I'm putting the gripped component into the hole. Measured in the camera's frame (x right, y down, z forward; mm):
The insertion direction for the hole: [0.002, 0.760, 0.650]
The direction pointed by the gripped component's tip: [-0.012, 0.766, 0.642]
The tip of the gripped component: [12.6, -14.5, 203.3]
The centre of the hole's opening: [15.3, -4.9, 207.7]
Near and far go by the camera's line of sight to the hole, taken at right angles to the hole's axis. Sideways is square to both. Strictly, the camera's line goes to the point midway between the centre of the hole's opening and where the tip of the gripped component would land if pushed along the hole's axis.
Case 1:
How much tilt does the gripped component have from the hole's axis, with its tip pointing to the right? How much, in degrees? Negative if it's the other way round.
-1
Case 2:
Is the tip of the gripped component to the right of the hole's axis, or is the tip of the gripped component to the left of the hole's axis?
Left
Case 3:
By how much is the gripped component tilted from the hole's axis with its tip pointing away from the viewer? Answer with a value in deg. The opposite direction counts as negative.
-1
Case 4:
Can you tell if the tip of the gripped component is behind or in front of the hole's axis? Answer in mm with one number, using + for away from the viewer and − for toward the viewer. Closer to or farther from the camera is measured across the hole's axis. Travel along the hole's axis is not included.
3
